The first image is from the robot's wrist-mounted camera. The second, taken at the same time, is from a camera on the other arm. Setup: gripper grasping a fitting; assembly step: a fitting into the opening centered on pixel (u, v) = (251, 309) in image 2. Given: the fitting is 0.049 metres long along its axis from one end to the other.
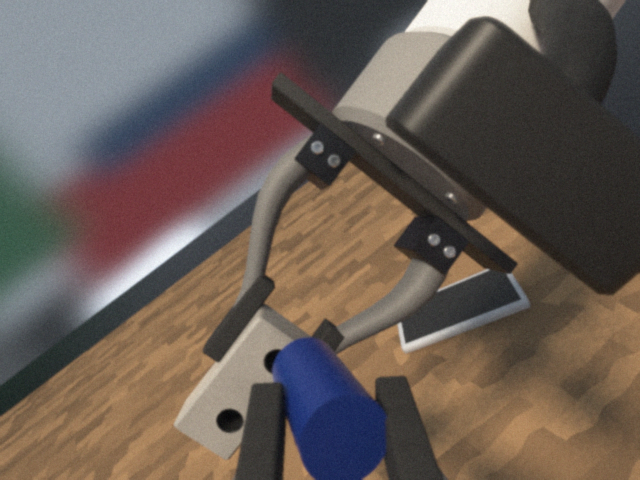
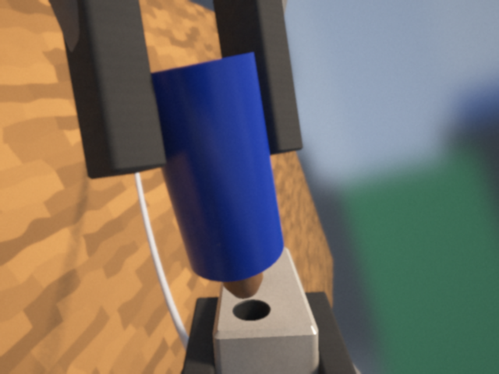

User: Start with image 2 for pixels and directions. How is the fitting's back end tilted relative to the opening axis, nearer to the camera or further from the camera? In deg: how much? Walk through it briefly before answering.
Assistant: If it were straight, the fitting would be seen about 62° from end-on
It's seen about 49° from end-on
Its back end leans 62 - 49 = 13° nearer to the camera, so its leading end points further from the camera
=> nearer, 13 degrees
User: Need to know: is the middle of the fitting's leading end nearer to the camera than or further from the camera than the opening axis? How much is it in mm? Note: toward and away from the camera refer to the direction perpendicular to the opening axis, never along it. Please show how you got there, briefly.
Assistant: Image 2: leading end at (245, 288), opening at (251, 309)
Image 1: leading end at (297, 356), opening at (277, 362)
Let g be the gap along the axis, d the offset away from image 2's camera, and s the offset to the right in image 2
s ≈ -1.3 mm
In image 2 it looks 4.5 mm out along the axis: 0.85 g + 0.52 d = 4.5
In image 1 it looks -2.6 mm out along the axis: 0.47 g + 0.78 d - 0.41 s = -2.6
Solving: g = 12.3 mm, d = -11.4 mm
=> nearer, 11.4 mm
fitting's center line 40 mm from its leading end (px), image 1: (333, 418)
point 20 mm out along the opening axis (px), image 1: (272, 392)
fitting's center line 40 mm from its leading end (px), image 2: (206, 117)
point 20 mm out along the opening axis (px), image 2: (247, 239)
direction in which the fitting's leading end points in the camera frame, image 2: [0.18, 0.91, 0.38]
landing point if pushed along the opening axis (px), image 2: (248, 337)
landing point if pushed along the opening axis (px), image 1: (298, 340)
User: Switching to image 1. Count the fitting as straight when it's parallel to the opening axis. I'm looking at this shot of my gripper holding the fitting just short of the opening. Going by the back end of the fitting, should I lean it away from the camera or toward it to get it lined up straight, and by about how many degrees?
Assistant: Away from the camera, 7°
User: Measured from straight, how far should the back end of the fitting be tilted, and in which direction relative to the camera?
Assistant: 7°, away from the camera
